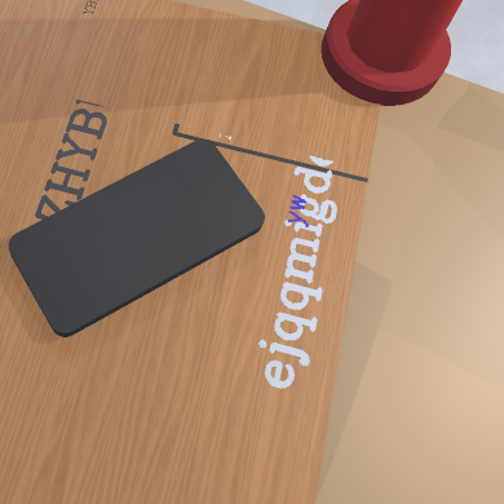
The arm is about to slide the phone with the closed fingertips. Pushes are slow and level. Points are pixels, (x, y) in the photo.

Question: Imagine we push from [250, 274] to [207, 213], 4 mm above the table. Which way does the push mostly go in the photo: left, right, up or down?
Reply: up

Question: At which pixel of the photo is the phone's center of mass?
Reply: [137, 233]

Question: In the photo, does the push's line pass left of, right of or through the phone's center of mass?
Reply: Right of it

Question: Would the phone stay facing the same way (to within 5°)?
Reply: No
